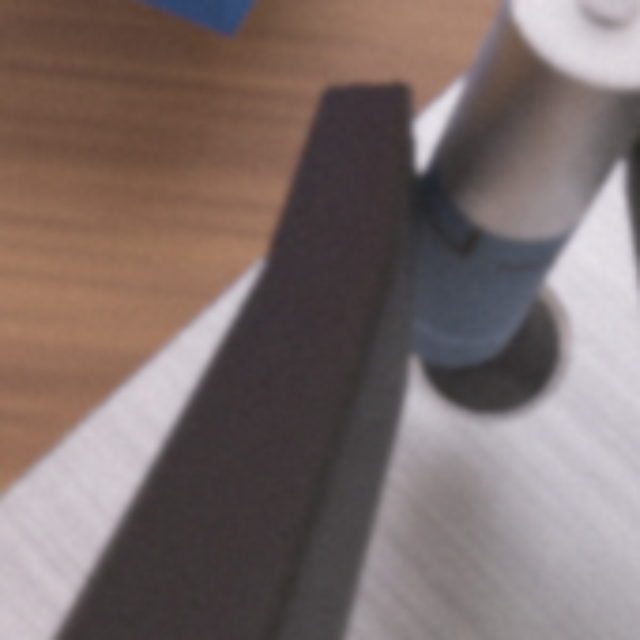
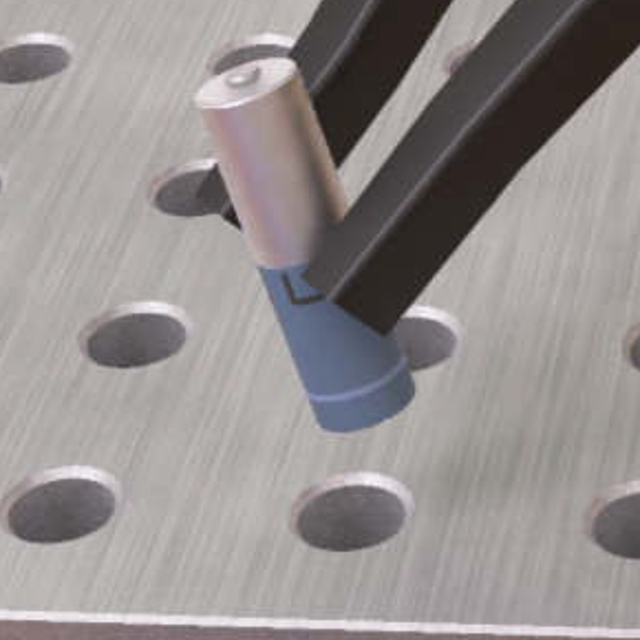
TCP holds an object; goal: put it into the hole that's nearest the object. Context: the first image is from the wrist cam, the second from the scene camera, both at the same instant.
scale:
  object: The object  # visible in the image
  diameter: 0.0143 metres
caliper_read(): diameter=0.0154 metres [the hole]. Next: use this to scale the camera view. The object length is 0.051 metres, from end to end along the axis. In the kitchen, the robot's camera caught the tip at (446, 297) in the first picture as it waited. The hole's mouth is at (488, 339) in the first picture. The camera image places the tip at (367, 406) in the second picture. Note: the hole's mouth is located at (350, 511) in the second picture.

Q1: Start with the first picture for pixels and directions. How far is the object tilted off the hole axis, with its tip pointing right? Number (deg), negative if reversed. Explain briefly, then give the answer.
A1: Tip at (446, 297)
30 mm back along its center line: (532, 139)
If it were straight, that would be at (440, 165)
The difference has a component of 91.9 px right
At about 12.2 px/mm, that's 91.9 / 12.2 = 7.5 mm
Its top leans asin(7.5 / 30) = 14° that way, so its tip points left
Answer: -14
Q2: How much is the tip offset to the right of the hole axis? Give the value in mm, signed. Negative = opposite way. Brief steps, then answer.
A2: Tip at (446, 297), hole at (488, 339)
Gap along the axis ≈ 19.2 mm
Pushed straight in, it lands at (448, 363)
Its miss has a component of 40.1 px left
Scale that way ≈ 9.56 px/mm
Offset = 40.1 / 9.56 = 4.2 mm
Answer: -4.2
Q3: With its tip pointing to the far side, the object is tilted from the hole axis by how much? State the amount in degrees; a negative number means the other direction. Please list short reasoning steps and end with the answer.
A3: Tip at (446, 297)
30 mm back along its center line: (532, 139)
If it were straight, that would be at (440, 165)
The difference has a component of 30.4 px to the far side
At about 11.12 px/mm, that's 30.4 / 11.12 = 2.7 mm
Its top leans asin(2.7 / 30) = 5° that way, so its tip points to the near side
Answer: -5
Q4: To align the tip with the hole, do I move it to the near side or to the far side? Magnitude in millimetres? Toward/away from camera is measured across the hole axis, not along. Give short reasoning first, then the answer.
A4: The first picture: tip at (446, 297), hole at (488, 339)
The second picture: tip at (367, 406), hole at (350, 511)
Let g be the gap along the axis, d the offset away from the first picture's camera, and s the offset to the right in the first picture
s ≈ -4.2 mm
In the first picture it looks 3.8 mm out along the axis: 0.33 g + 0.94 d + 0.03 s = 3.8
In the second picture it looks 13.8 mm out along the axis: 0.79 g - 0.29 d + 0.53 s = 13.8
Solving: g = 19.3 mm, d = -2.6 mm
Answer: 2.6 mm to the far side
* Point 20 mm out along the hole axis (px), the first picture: (489, 268)
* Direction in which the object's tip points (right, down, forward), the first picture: [-0.24, 0.59, 0.77]
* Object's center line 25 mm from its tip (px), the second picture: (307, 247)
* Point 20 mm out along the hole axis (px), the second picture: (334, 396)
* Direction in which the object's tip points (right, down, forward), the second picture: [0.28, 0.88, 0.39]
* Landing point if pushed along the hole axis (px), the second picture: (382, 517)
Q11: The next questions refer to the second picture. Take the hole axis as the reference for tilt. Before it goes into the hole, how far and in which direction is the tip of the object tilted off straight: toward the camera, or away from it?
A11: 10° toward the camera
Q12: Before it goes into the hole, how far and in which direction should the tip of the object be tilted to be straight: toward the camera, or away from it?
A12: 10° away from the camera
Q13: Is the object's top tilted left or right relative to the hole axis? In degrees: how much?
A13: 12° left
